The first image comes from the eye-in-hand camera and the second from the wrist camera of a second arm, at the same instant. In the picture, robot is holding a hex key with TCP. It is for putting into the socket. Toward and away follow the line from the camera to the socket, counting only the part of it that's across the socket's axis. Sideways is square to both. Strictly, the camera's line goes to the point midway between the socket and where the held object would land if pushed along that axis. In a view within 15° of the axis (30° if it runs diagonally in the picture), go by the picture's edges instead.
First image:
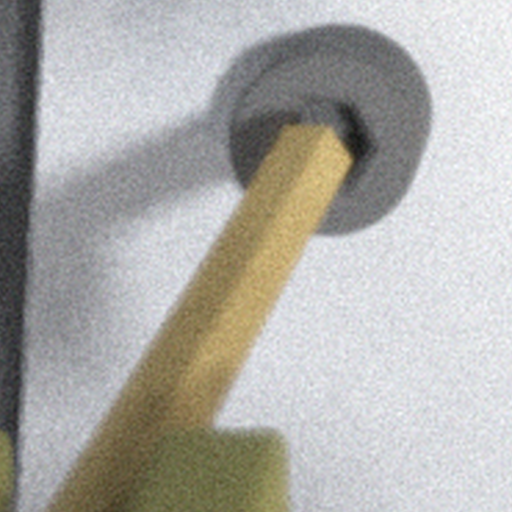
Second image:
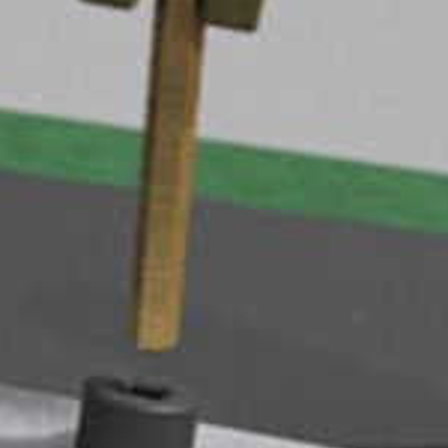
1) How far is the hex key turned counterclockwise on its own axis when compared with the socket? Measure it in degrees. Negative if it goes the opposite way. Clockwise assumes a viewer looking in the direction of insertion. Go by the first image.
5
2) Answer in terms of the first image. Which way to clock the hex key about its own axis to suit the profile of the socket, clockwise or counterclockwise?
clockwise
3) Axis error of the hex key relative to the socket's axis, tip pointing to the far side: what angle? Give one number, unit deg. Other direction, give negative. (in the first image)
-8
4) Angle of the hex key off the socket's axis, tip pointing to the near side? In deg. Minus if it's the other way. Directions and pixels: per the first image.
8
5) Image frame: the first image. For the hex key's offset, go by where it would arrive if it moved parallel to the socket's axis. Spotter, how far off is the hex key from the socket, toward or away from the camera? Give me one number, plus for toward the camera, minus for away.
+0.7 mm
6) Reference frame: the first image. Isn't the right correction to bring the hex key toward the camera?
No
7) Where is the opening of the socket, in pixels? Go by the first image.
(323, 145)
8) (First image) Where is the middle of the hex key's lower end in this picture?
(311, 157)
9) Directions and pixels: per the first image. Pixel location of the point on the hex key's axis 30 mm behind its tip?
(159, 421)
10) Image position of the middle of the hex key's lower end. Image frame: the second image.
(151, 343)
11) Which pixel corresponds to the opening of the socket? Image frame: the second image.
(143, 388)
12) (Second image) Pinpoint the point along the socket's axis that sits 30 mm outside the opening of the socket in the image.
(187, 117)
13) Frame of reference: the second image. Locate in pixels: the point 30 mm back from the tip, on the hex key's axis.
(175, 73)
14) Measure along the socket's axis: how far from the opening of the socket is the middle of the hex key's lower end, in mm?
5.0 mm
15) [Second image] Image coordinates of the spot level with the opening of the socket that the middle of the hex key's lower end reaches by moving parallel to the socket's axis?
(144, 387)
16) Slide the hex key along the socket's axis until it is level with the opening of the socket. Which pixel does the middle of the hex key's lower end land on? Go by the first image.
(324, 133)
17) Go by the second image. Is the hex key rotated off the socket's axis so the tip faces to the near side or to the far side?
far side
